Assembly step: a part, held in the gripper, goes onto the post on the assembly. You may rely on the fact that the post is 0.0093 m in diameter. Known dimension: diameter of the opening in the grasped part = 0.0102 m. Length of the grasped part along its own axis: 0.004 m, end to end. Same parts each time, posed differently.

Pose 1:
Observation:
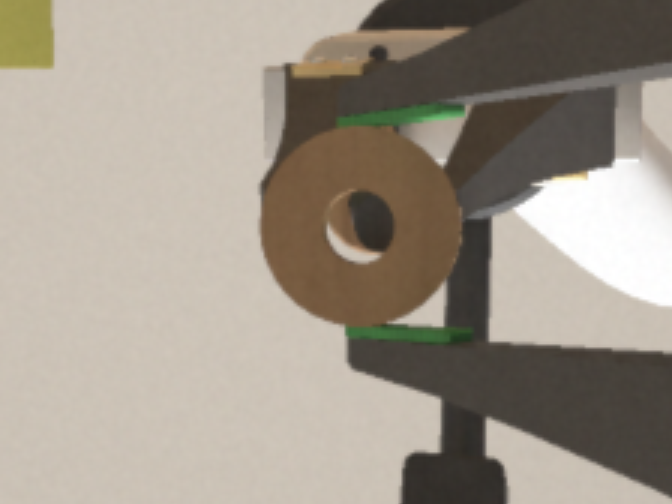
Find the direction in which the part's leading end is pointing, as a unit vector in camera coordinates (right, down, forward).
[0.22, -0.01, 0.98]

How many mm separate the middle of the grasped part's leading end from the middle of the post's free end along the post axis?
Can't tell exactly when looking along the axis: probably 0 to 10 mm. A side view would settle it.

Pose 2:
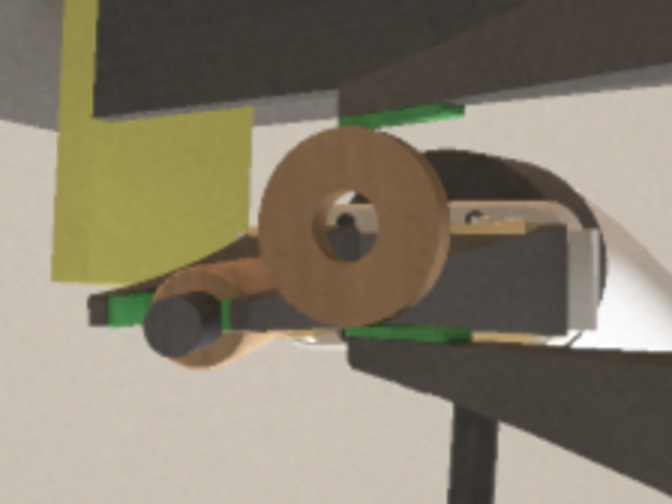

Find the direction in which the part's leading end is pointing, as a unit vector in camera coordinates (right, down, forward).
[0.51, 0.01, 0.86]

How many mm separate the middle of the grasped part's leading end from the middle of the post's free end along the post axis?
4.7 mm

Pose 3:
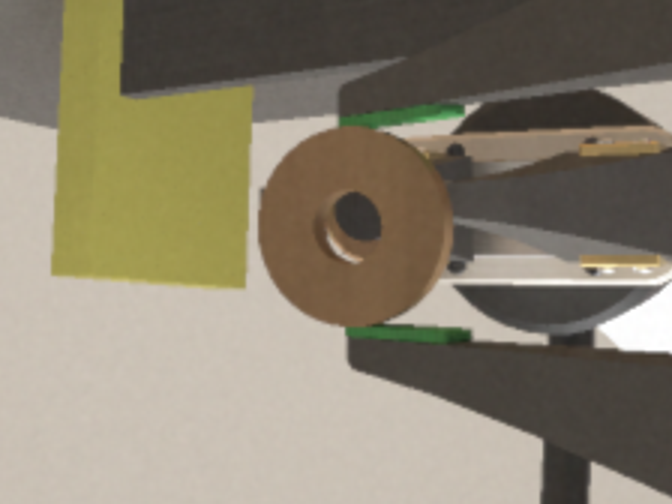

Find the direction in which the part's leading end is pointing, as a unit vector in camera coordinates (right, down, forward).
[0.46, -0.01, 0.89]

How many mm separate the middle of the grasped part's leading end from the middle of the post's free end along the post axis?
Can't tell exactly when looking along the axis: probably 0 to 11 mm. A side view would settle it.

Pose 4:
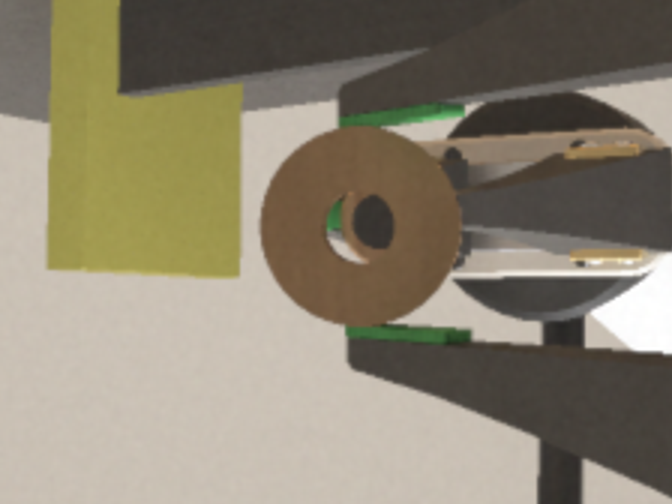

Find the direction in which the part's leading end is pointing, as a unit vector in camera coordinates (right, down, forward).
[0.22, -0.01, 0.98]

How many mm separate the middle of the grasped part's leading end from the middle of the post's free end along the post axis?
Can't tell exactly when looking along the axis: probably 14 to 35 mm. A side view would settle it.

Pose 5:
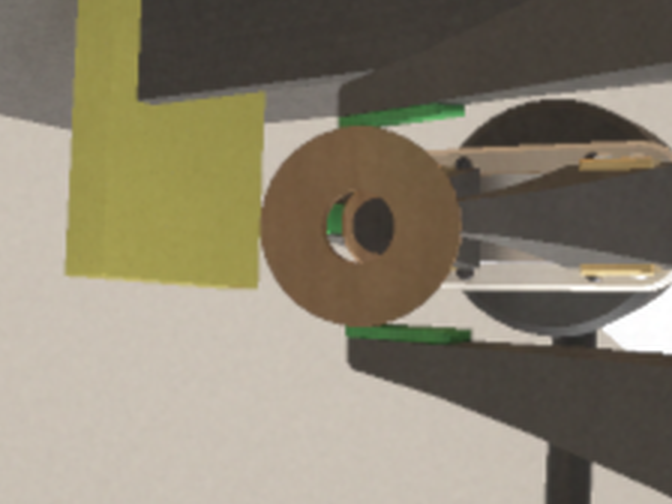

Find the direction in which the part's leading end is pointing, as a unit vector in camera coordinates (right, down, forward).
[0.22, -0.01, 0.98]

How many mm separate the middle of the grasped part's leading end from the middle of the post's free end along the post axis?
Can't tell exactly when looking along the axis: probably 11 to 31 mm. A side view would settle it.

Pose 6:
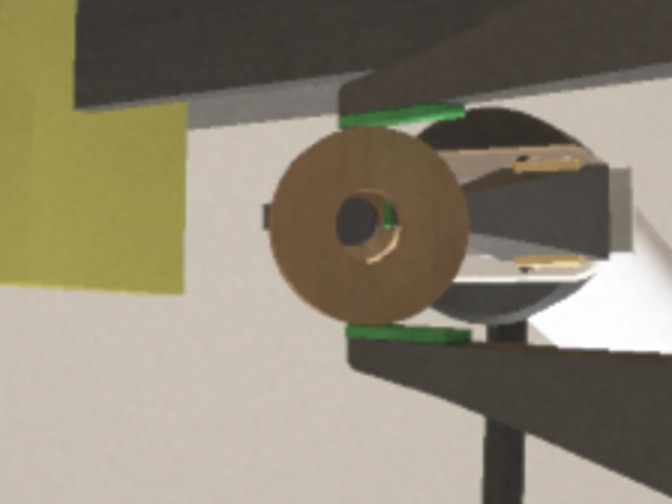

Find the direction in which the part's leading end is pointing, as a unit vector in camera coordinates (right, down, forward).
[-0.11, 0.06, 0.99]

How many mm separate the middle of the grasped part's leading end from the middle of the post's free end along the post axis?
Can't tell exactly when looking along the axis: probably 34 to 57 mm. A side view would settle it.

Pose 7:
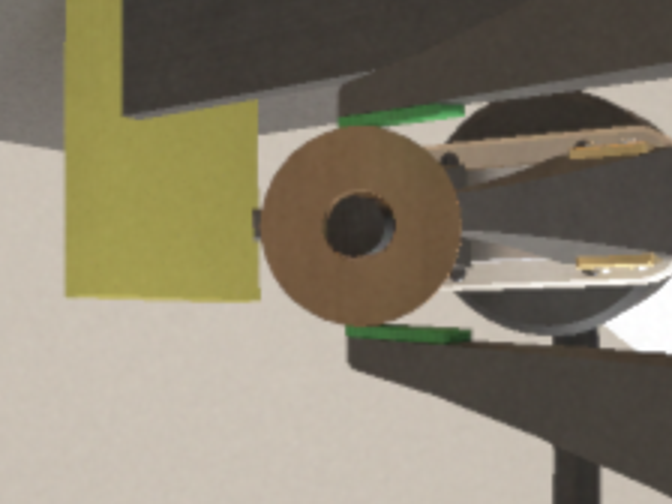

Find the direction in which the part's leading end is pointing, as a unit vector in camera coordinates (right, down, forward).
[0.20, 0.05, 0.98]

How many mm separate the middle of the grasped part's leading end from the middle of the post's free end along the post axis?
Can't tell exactly when looking along the axis: probably 0 to 15 mm. A side view would settle it.

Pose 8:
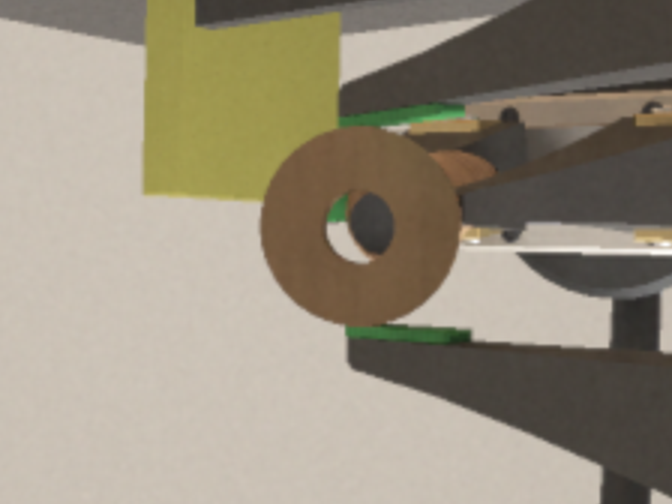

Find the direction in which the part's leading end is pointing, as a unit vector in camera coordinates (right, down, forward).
[0.22, -0.01, 0.98]

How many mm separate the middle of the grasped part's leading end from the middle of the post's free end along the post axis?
Can't tell exactly when looking along the axis: probably 0 to 7 mm. A side view would settle it.
